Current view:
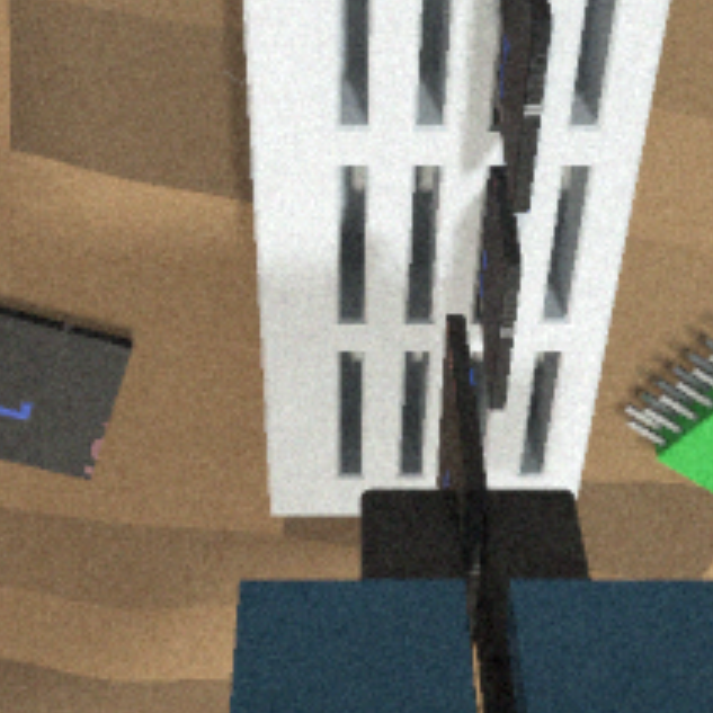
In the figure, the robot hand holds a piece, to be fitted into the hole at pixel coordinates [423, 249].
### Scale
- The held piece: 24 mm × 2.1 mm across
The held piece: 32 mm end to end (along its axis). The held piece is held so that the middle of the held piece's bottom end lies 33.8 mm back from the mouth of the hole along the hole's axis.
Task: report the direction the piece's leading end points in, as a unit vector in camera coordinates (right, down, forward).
[0.00, -0.65, 0.76]
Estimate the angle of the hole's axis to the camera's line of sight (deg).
37
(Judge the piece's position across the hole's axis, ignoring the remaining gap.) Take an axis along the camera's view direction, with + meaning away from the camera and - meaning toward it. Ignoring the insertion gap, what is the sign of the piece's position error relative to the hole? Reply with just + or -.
-
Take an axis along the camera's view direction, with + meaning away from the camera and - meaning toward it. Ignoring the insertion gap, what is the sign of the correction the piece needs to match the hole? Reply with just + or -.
+
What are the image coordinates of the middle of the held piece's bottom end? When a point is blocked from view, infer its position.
(449, 401)
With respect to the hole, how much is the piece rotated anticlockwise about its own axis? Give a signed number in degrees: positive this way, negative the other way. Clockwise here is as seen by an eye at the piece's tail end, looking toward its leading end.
0
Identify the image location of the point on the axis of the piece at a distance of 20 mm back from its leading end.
(461, 507)
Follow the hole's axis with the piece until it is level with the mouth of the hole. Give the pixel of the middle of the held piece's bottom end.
(436, 226)
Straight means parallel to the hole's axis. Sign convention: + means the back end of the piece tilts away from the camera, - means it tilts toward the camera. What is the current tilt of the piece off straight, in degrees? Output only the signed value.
-9
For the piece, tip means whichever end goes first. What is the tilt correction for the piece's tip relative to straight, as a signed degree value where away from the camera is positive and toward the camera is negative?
-9°
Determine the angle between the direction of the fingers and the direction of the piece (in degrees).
1
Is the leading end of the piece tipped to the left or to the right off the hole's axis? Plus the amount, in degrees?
1° left
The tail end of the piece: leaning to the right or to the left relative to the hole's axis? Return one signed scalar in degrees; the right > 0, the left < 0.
1
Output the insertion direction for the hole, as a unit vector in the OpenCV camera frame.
[0.00, -0.75, 0.66]
